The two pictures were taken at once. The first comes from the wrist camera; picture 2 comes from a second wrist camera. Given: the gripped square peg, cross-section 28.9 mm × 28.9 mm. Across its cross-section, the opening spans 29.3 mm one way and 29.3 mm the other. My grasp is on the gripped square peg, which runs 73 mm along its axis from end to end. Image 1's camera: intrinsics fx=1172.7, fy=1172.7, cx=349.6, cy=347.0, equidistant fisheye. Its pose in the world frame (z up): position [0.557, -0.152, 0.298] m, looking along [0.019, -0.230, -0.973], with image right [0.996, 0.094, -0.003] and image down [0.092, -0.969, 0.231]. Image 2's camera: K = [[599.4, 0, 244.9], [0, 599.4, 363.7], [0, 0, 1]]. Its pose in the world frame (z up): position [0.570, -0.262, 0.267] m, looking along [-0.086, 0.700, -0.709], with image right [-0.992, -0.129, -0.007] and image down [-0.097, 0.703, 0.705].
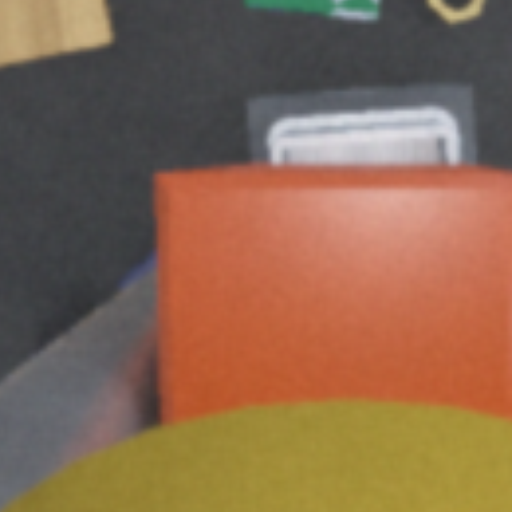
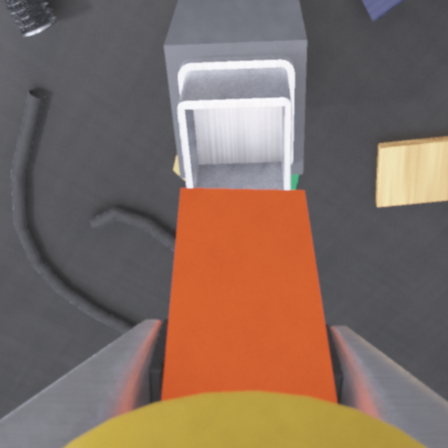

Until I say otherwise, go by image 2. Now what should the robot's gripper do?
Tilt the gripped square peg's rear end 4° towards the camera, pivoting on its leading end. Twist it 4° counterclockwise, as seen from its rear end. Move the gripped square peg 1.8 mm left. Then push it straight in.

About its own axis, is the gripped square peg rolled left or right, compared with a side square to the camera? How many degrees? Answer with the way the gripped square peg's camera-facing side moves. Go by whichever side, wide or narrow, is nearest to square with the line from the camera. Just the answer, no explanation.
right, 3°
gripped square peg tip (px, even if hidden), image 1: (361, 267)
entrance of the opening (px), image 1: (369, 223)
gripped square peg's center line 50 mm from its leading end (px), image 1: (349, 318)
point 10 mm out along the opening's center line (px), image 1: (370, 230)
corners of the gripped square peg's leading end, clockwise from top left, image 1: (266, 172), (457, 172), (455, 361), (267, 360)
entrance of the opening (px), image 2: (237, 155)
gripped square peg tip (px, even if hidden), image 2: (240, 236)
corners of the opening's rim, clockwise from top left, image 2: (184, 109), (285, 105), (284, 197), (194, 200)
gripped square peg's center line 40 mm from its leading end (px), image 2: (243, 353)
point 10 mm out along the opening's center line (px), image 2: (236, 171)
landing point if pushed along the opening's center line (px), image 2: (242, 154)
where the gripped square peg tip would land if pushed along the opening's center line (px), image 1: (359, 225)

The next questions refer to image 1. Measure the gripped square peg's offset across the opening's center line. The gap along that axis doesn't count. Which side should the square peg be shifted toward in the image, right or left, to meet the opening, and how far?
Right, 1.8 mm
